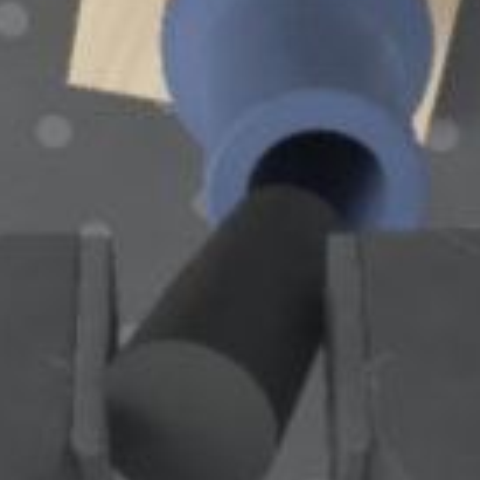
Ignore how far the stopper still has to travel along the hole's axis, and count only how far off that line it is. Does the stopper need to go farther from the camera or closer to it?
Farther from the camera, by 1.5 mm.
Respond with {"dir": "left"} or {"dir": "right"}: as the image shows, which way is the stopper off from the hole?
{"dir": "left"}
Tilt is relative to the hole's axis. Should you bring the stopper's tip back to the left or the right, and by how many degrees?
The left, 16°
